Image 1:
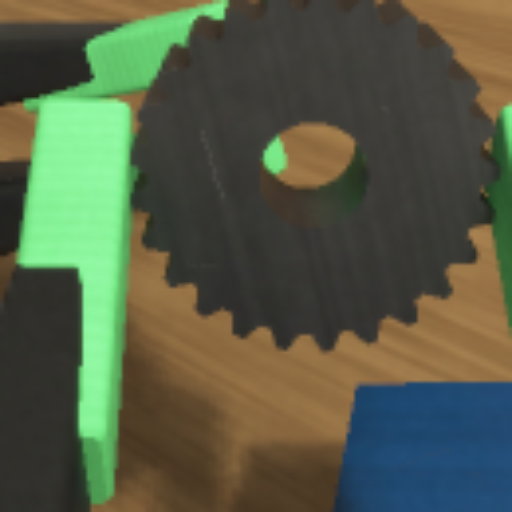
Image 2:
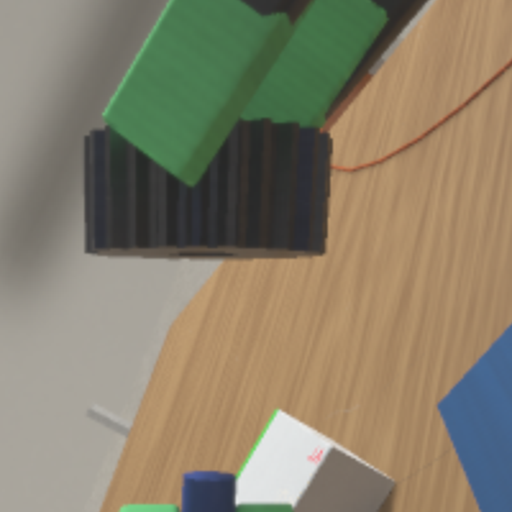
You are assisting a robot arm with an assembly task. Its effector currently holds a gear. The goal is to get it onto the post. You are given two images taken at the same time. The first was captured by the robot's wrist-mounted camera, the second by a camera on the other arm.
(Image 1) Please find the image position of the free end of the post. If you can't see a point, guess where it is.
(208, 118)
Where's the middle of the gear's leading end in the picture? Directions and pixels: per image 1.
(307, 140)
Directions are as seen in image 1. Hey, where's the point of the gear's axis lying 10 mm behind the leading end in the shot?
(310, 162)
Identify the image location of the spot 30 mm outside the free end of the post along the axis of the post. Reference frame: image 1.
(206, 174)
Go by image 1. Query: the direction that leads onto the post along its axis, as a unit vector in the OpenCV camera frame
[0.01, -0.20, 0.98]
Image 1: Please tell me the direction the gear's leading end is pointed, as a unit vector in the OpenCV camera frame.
[0.04, -0.20, 0.98]
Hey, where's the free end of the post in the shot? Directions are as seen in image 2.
(209, 475)
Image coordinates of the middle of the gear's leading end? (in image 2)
(204, 254)
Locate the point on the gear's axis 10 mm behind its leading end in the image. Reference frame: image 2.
(205, 182)
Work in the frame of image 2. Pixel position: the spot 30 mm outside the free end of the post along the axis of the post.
(216, 260)
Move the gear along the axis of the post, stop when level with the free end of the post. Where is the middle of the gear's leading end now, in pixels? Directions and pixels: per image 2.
(198, 462)
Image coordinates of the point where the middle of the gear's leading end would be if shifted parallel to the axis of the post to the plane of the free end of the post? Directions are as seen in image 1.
(291, 87)
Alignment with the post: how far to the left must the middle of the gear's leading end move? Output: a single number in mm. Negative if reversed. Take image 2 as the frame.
-1.8
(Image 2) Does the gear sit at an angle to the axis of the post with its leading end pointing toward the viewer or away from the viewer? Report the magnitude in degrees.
1.5° away
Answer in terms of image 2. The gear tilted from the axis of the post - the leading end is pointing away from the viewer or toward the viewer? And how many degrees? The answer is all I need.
1.5° away
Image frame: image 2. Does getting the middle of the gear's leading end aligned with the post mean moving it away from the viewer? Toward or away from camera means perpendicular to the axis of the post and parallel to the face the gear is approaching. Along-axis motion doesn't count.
No
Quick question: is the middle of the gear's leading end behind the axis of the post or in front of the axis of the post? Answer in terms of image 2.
Behind
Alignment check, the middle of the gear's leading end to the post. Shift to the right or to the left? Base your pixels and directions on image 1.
Left
